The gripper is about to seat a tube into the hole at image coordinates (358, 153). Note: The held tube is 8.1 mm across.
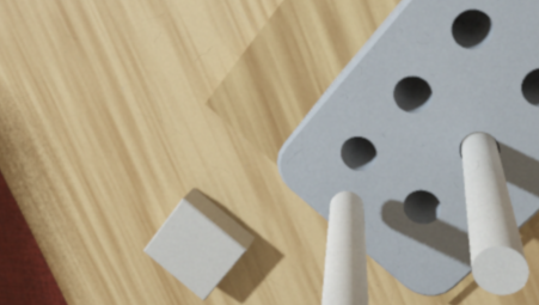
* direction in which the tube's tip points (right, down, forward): [0.07, -0.20, 0.98]
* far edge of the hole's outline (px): [352, 169]
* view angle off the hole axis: 23 degrees
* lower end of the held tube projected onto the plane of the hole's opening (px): [352, 192]
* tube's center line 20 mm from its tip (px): [346, 247]

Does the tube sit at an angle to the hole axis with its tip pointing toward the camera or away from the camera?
away

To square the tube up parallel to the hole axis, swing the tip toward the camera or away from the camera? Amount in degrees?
toward, 4 degrees

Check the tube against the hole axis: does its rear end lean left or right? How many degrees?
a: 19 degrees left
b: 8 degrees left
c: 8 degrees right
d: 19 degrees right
c

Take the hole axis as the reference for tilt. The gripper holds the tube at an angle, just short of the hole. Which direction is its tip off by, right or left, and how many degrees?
Left, 8 degrees

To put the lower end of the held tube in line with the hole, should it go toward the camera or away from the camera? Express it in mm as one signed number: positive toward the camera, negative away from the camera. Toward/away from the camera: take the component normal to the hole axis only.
10.3

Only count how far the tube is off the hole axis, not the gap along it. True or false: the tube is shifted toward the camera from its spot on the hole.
False
